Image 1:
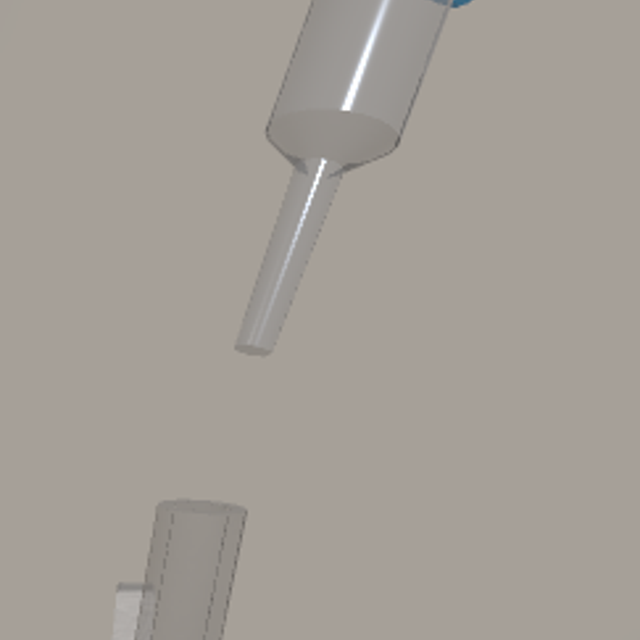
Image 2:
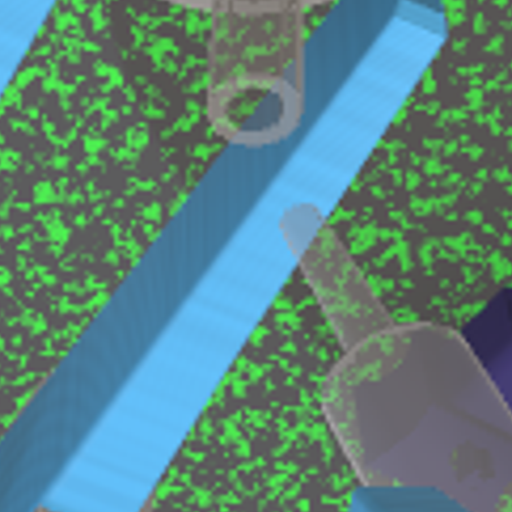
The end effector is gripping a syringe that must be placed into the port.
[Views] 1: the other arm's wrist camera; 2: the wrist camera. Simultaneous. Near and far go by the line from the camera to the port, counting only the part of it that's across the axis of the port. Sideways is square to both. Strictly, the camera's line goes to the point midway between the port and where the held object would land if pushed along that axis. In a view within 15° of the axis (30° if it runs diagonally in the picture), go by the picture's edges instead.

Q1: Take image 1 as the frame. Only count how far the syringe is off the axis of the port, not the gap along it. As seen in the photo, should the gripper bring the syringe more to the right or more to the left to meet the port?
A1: It should bring it more to the left.

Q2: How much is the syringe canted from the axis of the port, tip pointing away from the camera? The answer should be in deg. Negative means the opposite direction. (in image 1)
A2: -18

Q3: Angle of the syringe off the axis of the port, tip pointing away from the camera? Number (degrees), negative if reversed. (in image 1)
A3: -18

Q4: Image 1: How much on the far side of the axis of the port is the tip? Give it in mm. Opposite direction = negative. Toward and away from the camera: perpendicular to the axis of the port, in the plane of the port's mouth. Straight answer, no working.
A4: 3.5

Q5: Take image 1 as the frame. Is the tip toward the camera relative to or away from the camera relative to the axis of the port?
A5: away

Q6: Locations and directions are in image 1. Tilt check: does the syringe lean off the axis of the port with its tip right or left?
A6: left

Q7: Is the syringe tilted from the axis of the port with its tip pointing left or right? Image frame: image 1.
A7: left
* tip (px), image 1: (252, 350)
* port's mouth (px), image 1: (201, 506)
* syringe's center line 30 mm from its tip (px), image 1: (363, 47)
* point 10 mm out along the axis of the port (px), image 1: (219, 409)
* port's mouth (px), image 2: (254, 110)
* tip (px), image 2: (299, 219)
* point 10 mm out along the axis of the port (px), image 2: (252, 180)
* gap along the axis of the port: 15.6 mm
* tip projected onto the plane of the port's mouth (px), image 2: (299, 106)
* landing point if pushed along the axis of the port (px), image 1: (223, 503)
